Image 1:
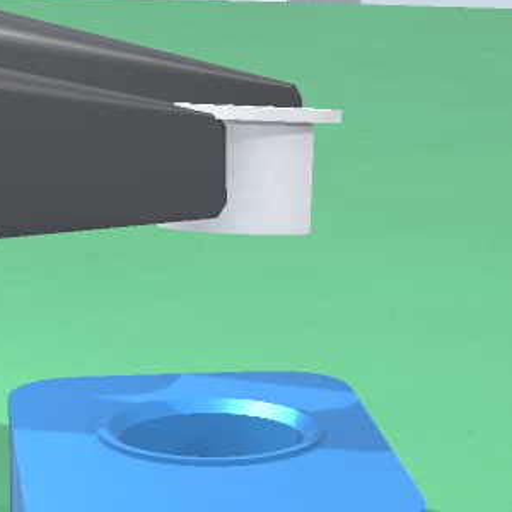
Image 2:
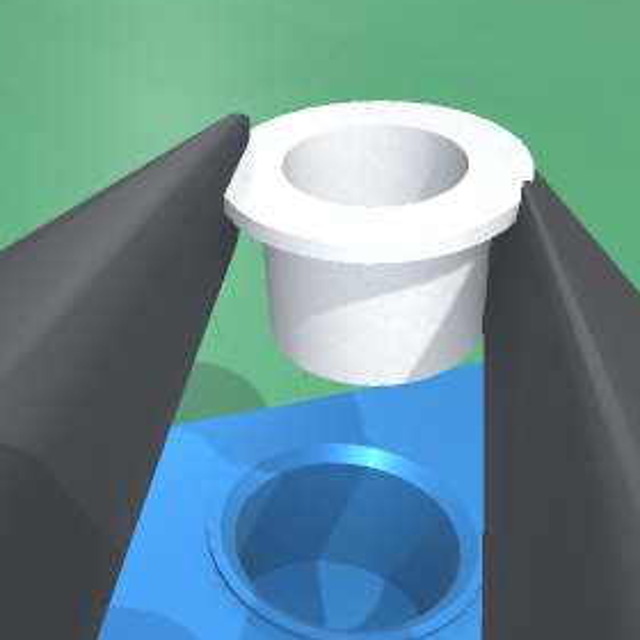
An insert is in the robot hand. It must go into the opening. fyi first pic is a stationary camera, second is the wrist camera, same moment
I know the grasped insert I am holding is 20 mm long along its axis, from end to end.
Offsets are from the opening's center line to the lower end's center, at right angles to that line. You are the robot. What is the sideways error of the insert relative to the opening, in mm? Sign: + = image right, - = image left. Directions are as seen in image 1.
+4.0 mm
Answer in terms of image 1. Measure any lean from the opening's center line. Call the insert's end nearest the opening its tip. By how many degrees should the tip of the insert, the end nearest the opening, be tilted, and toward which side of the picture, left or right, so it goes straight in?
3° to the right
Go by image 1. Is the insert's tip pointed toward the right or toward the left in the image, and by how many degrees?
Toward the left, 3°
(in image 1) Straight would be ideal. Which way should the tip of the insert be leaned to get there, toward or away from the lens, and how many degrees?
Away from the lens, 9°
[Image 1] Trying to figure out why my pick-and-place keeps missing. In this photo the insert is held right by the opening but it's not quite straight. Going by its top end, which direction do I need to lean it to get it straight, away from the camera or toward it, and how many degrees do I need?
Toward the camera, 9°
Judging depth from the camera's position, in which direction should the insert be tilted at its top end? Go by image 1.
Toward the camera's position
